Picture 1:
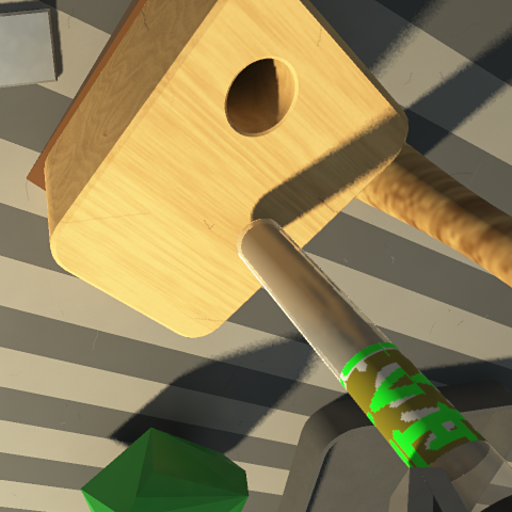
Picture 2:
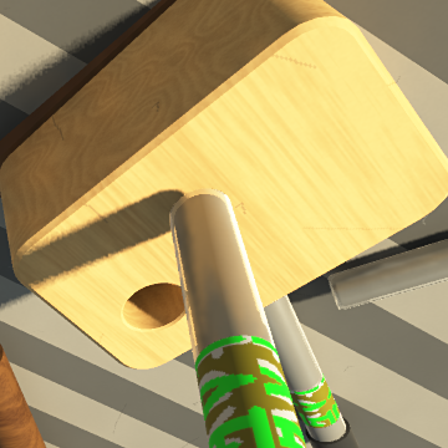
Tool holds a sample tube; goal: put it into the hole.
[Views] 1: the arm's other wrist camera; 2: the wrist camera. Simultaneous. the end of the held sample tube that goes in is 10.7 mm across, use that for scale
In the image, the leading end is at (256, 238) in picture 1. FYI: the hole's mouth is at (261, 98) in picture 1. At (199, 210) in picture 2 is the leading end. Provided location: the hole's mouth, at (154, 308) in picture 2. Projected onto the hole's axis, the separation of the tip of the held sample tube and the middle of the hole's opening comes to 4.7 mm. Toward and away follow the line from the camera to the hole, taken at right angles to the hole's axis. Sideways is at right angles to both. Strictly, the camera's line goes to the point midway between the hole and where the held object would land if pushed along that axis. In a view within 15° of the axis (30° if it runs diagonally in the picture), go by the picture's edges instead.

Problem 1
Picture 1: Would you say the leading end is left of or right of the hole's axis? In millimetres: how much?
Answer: 15.8 mm left
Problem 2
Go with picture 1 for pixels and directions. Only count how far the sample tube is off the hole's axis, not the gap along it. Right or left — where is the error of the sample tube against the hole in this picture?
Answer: Left
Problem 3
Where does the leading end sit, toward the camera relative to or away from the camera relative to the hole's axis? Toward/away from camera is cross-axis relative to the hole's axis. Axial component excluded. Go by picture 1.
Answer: Away
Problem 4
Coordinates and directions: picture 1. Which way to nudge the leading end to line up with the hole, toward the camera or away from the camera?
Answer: Toward
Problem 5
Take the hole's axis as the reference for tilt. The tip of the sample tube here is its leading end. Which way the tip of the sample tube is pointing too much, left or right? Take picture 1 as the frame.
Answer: It points too much to the left.
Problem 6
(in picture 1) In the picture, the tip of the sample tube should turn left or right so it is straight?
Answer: right
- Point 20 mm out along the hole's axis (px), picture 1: (295, 138)
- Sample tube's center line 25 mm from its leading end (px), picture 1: (311, 301)
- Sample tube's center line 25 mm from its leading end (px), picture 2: (216, 285)
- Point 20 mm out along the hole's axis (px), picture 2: (177, 367)
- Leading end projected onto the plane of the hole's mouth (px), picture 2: (192, 198)
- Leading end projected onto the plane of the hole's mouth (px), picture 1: (250, 227)
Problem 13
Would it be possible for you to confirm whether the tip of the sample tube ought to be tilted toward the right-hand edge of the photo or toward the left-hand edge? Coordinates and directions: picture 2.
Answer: It ought to be tilted toward the left-hand edge.
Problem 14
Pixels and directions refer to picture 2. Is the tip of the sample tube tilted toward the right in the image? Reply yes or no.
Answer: yes
